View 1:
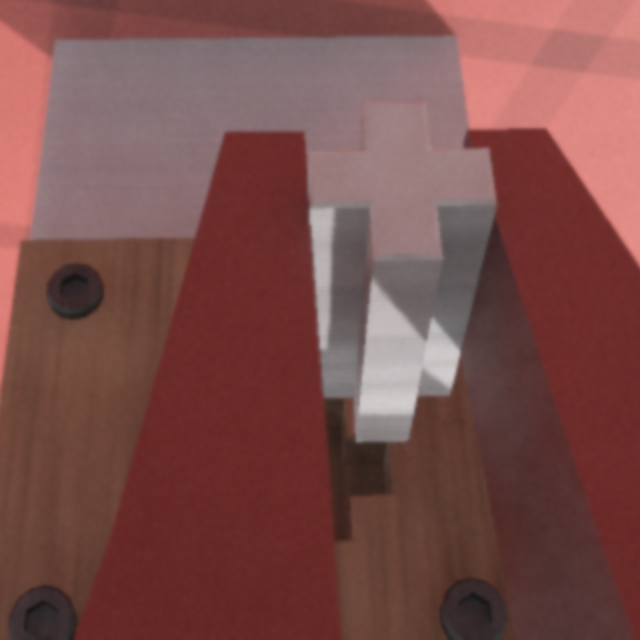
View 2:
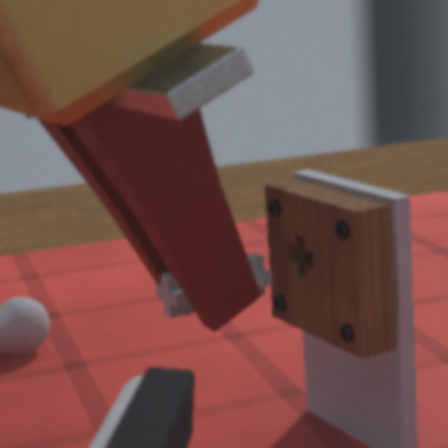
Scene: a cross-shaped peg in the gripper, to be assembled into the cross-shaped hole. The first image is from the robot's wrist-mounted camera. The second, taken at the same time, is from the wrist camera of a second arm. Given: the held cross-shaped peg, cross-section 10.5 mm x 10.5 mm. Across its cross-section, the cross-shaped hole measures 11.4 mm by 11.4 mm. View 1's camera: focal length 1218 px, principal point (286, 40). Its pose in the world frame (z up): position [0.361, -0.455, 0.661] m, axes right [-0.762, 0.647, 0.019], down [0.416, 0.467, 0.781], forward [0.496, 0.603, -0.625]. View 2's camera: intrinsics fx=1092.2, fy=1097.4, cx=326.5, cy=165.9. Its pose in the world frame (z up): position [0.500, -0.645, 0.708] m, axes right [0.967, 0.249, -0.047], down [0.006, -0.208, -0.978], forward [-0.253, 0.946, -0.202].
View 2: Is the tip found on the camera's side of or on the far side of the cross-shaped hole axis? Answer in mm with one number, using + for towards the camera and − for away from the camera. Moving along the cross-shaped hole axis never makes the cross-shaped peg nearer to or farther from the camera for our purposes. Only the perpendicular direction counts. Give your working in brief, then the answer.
View 2: tip at (261, 273), cross-shaped hole at (300, 256)
View 1: tip at (377, 373), cross-shaped hole at (319, 466)
Let g be the gap along the axis, d the offset away from view 2's camera, and s the offset downward in view 2
s ≈ 1.9 mm
In view 2 it looks 11.0 mm out along the axis: 0.86 g + 0.52 d = 11.0
In view 1 it looks 3.7 mm across the axis (right is positive): 0.9 d - 0.44 s = 3.7
Solving: g = 9.7 mm, d = 5.0 mm
Answer: -5.0
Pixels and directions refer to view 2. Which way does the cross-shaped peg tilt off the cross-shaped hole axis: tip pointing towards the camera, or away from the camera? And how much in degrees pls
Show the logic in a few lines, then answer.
Tip at (261, 273)
20 mm back along its center line: (194, 289)
If it were straight, that would be at (194, 290)
The difference has a component of 0.7 px towards the camera
At about 1.71 px/mm, that's 0.7 / 1.71 = 0.4 mm
Its tail end leans asin(0.4 / 20) = 1° that way, so its tip points away from the camera
Answer: Away, 1°
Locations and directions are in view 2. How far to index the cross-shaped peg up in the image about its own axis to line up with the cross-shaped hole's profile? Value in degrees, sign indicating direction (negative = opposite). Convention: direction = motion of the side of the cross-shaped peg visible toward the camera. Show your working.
Across its tip, its midline runs from (260, 254) to (262, 292)
Matched to the cross-shaped hole, that would run from (260, 254) to (262, 292)
So it's rolled about 0°
Answer: 0
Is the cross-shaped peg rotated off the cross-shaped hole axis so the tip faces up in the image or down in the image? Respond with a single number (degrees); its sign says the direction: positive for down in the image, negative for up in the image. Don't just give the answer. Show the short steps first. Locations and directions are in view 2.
Tip at (261, 273)
20 mm back along its center line: (194, 289)
If it were straight, that would be at (194, 290)
The difference has a component of 0.3 px up in the image
At about 3.99 px/mm, that's 0.3 / 3.99 = 0.1 mm
Its tail end leans asin(0.1 / 20) = 0° that way
Answer: 0
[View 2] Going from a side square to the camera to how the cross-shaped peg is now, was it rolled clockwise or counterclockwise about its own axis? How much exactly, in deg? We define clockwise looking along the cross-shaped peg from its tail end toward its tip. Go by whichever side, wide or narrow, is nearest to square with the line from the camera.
Clockwise, 19°
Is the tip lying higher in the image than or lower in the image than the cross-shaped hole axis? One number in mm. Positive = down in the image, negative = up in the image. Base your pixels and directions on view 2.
1.9
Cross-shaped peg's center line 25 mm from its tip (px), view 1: (397, 204)
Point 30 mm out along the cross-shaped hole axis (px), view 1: (334, 291)
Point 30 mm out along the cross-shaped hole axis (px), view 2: (200, 280)
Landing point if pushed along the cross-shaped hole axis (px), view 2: (292, 266)
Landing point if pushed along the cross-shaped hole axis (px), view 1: (369, 422)
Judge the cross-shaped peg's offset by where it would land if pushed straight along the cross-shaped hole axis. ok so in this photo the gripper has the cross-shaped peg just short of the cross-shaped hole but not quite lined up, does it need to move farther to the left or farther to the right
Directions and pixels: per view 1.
farther to the left
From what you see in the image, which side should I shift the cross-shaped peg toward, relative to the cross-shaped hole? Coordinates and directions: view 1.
The left
